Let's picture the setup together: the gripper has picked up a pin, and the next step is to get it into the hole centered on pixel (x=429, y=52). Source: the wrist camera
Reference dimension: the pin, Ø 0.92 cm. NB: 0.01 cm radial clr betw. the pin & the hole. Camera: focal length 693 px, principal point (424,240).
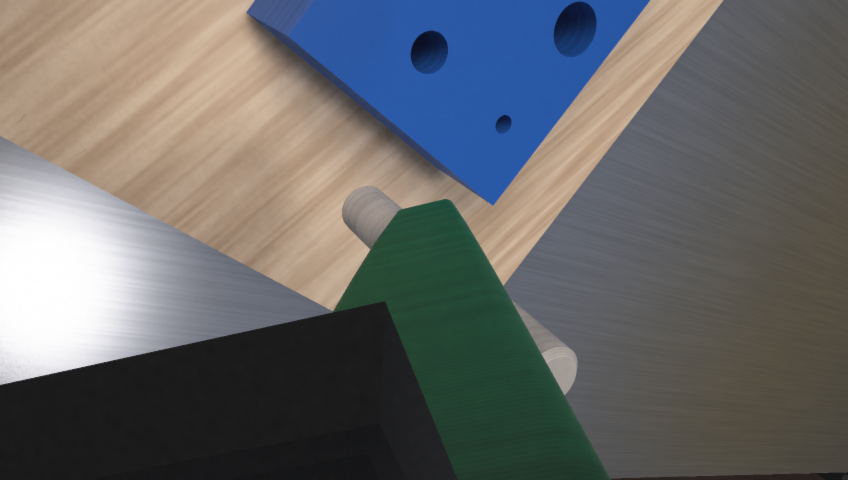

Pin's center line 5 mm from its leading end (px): (373,217)
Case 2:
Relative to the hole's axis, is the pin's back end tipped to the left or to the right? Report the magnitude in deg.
0°
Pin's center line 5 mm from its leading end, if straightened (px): (373,217)
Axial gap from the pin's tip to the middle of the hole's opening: 26.1 mm
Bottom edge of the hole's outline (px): (429,73)
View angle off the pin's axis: 33°
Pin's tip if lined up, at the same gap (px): (494,80)
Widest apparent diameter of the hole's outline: 44 px
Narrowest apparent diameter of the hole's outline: 36 px
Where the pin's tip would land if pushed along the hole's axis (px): (314,162)
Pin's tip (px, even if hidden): (362,207)
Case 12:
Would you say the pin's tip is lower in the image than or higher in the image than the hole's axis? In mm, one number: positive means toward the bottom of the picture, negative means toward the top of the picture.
20.6
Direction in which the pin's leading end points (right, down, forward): [-0.48, -0.41, 0.78]
